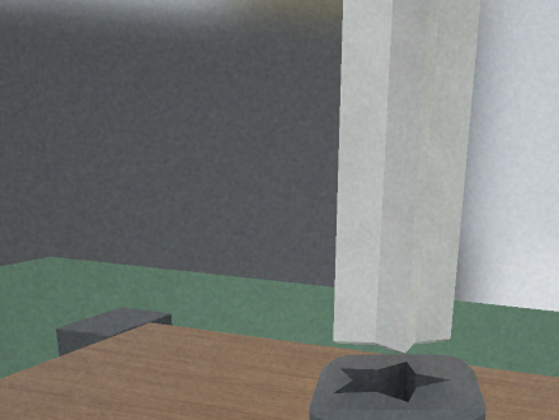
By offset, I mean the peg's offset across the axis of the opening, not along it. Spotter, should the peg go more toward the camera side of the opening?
Yes
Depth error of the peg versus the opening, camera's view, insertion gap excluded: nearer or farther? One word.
farther
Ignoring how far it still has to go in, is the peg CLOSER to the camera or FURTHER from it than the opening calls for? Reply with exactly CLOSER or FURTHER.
FURTHER
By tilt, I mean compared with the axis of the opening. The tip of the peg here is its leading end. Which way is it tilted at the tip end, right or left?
left
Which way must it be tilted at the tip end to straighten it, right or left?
right
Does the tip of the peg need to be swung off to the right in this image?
Yes.
